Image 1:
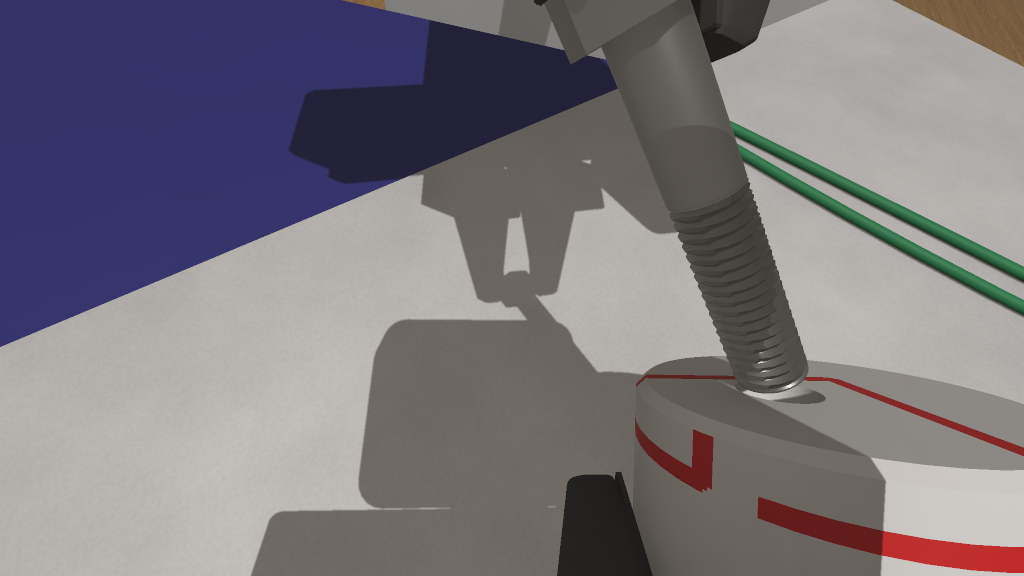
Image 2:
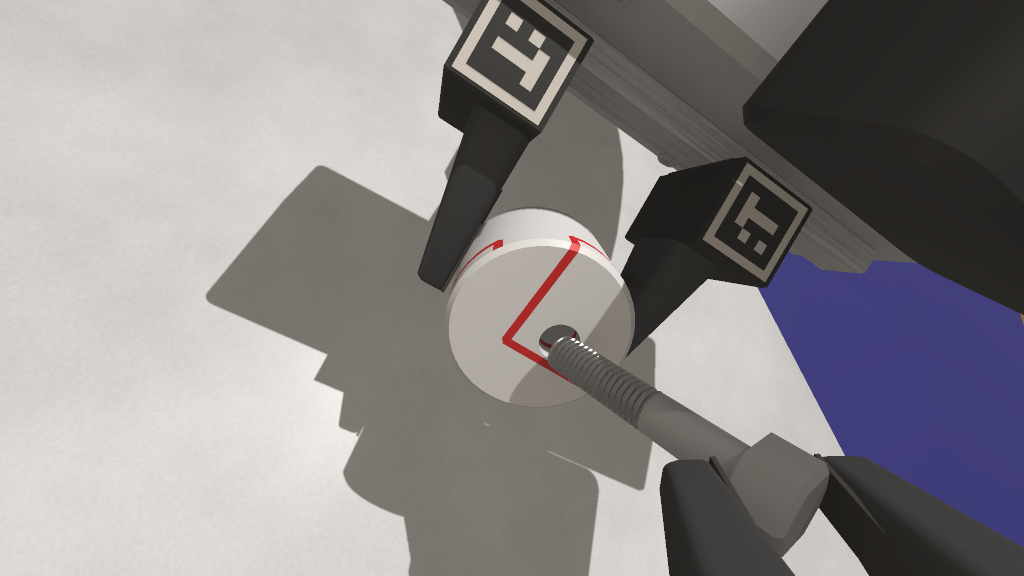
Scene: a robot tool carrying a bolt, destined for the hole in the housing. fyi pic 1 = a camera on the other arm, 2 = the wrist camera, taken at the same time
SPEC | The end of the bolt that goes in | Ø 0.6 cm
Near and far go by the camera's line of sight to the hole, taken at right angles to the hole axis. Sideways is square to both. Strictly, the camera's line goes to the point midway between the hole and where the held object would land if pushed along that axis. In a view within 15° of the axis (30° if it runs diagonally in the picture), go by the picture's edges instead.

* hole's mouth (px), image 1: (778, 391)
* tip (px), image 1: (770, 371)
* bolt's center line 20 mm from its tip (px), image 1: (695, 165)
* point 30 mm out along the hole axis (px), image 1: (794, 36)
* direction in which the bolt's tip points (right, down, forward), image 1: [0.47, 0.81, 0.34]
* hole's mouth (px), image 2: (559, 343)
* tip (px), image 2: (561, 352)
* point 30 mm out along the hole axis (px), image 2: (595, 497)
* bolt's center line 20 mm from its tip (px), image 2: (666, 422)
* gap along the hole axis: 1.6 mm
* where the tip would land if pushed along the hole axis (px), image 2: (559, 346)
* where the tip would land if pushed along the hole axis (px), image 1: (769, 389)
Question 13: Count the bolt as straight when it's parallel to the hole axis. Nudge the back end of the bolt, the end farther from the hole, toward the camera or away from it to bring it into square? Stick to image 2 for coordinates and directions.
Toward the camera
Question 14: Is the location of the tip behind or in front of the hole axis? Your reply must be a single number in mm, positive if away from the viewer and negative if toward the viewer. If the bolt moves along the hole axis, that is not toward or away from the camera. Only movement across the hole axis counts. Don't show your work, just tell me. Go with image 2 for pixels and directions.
+0.7
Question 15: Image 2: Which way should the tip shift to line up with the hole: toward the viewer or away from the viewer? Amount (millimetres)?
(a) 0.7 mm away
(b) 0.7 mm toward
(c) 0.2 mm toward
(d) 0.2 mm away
b
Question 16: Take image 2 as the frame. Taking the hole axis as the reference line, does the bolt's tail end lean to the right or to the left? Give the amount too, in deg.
right, 33°
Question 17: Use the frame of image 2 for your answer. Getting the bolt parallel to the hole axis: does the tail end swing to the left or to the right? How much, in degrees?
left, 33°
